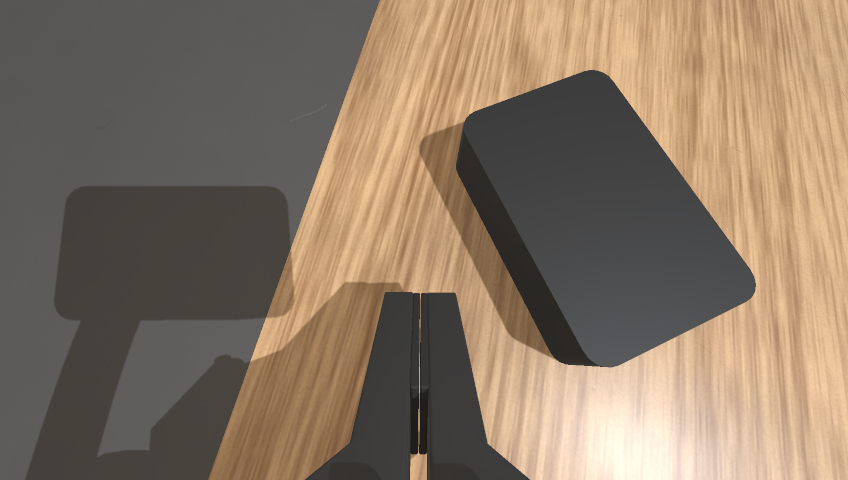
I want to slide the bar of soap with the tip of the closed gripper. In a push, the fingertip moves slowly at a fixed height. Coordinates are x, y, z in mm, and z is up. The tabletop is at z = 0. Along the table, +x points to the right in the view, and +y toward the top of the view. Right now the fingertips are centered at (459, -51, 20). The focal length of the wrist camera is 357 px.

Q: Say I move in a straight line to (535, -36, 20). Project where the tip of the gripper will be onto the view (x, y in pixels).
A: (691, 270)

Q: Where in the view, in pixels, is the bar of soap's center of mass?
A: (581, 213)

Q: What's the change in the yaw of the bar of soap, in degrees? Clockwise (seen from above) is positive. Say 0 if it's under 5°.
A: -47

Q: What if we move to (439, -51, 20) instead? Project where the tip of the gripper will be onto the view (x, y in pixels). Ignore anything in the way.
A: (347, 324)
